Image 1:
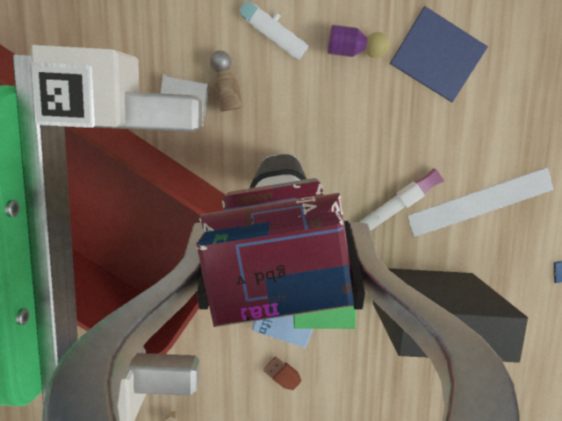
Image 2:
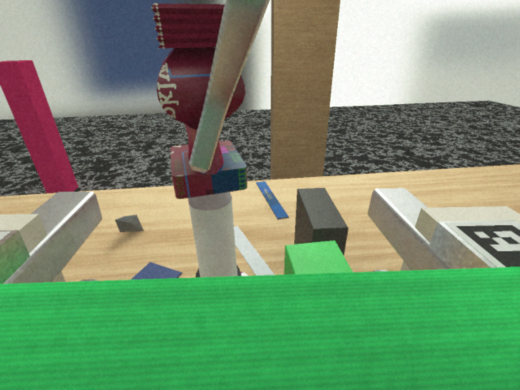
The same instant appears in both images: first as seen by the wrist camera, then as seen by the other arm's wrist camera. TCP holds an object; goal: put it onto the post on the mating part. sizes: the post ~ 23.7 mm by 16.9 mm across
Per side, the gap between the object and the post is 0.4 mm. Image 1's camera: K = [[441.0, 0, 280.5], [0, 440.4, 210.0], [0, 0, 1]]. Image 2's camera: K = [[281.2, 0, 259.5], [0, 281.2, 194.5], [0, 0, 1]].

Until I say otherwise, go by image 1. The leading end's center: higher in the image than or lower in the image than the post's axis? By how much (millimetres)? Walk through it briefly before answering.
Leading end at (277, 220), post at (278, 214)
Gap along the axis ≈ 8.4 mm
Pushed straight on, it lands at (278, 215)
Its miss has a component of 0.7 px toward the bottom of the picture
Scale that way ≈ 2.77 px/mm
Offset = 0.7 / 2.77 = 0.3 mm
Answer: 0.3 mm lower
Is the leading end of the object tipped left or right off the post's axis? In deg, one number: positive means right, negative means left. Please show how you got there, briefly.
Leading end at (277, 220)
50 mm back along its center line: (276, 270)
If it were straight, that would be at (275, 270)
The difference has a component of 0.5 px right
At about 4.48 px/mm, that's 0.5 / 4.48 = 0.1 mm
Its back end leans asin(0.1 / 50) = 0° that way
Answer: 0
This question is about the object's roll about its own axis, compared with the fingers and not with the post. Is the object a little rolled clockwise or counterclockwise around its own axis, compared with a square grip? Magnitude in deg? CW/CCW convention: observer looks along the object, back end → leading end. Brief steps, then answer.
Across its leading end, its midline runs from (231, 228) to (324, 213)
Square in the fingers, that would run from (230, 220) to (325, 220)
So it's rolled about 9° counterclockwise
Answer: 9 degrees counterclockwise
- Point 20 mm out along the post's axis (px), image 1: (278, 228)
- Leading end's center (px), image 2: (207, 176)
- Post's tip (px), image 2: (209, 195)
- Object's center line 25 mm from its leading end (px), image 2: (199, 110)
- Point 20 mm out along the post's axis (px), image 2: (203, 147)
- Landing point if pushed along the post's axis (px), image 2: (209, 195)
